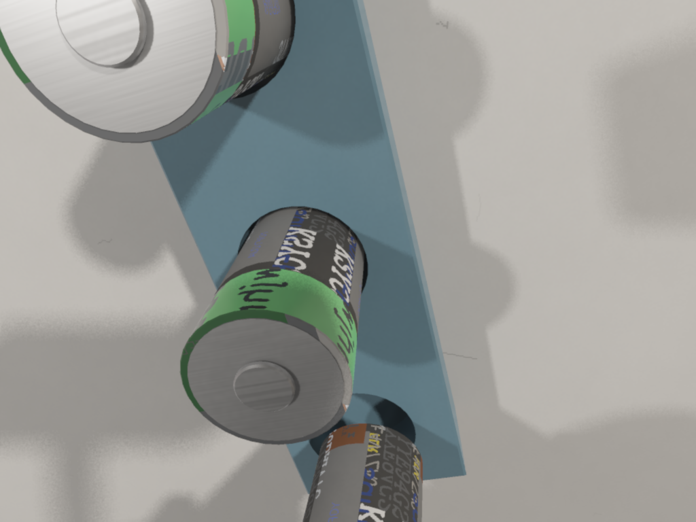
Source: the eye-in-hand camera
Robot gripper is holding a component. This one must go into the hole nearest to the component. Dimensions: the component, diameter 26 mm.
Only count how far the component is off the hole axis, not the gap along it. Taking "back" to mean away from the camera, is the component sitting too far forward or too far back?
too far back
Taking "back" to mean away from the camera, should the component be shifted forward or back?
forward
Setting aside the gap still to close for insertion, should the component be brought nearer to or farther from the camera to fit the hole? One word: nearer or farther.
nearer
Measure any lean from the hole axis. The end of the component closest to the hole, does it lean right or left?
It leans right.
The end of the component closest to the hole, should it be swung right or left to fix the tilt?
It should be swung left.
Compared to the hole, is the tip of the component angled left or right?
Right.
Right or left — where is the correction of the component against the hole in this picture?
Left
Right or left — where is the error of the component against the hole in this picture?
Right
